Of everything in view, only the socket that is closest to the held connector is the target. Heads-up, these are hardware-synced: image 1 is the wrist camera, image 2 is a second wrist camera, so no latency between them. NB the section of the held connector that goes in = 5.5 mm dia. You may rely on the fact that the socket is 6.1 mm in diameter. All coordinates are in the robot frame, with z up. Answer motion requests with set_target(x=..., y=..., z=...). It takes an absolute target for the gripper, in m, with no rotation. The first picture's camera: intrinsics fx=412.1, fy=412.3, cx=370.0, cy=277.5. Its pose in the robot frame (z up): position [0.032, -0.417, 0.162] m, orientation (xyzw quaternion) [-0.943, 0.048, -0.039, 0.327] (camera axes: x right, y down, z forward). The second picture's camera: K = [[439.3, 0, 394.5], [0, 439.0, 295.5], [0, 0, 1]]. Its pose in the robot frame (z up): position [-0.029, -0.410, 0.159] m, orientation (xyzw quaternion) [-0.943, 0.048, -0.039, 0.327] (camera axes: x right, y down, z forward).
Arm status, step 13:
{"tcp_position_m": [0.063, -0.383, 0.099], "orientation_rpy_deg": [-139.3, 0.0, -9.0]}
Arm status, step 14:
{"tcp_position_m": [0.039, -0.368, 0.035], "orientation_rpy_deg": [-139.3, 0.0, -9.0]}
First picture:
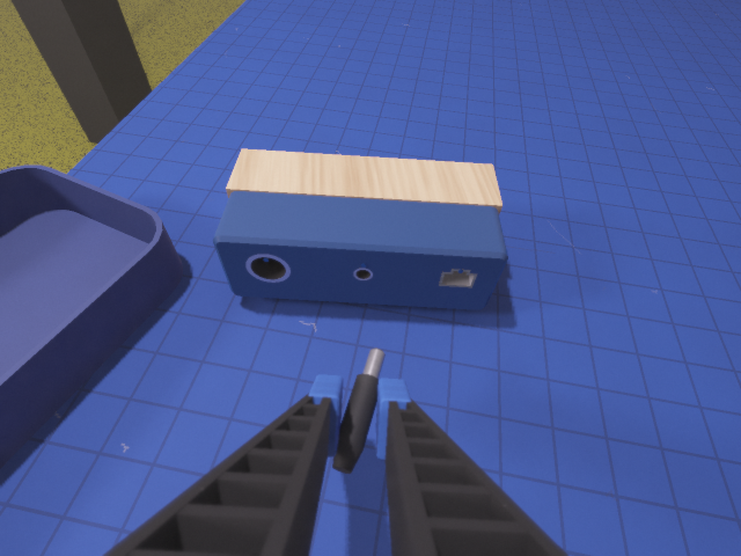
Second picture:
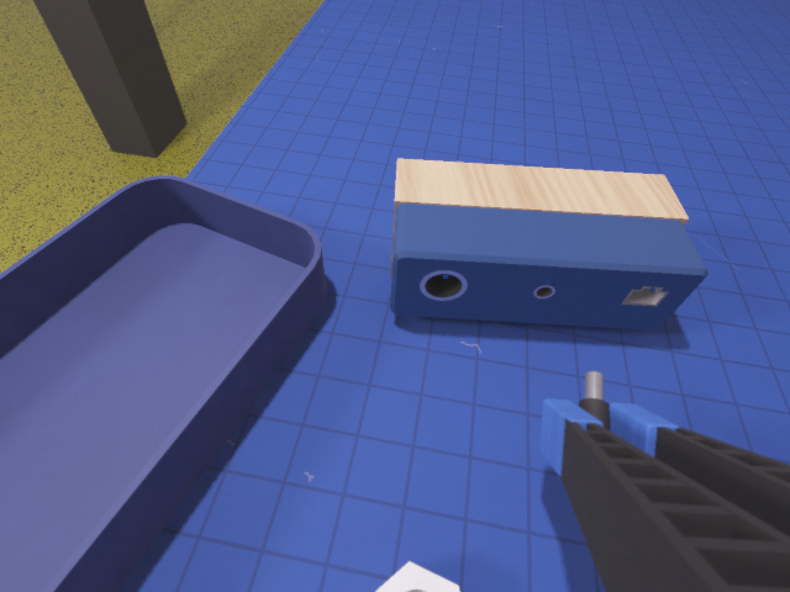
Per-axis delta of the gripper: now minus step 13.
[-0.024, 0.015, -0.064]
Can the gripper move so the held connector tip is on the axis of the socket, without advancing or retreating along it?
set_target(x=0.032, y=-0.367, z=0.027)
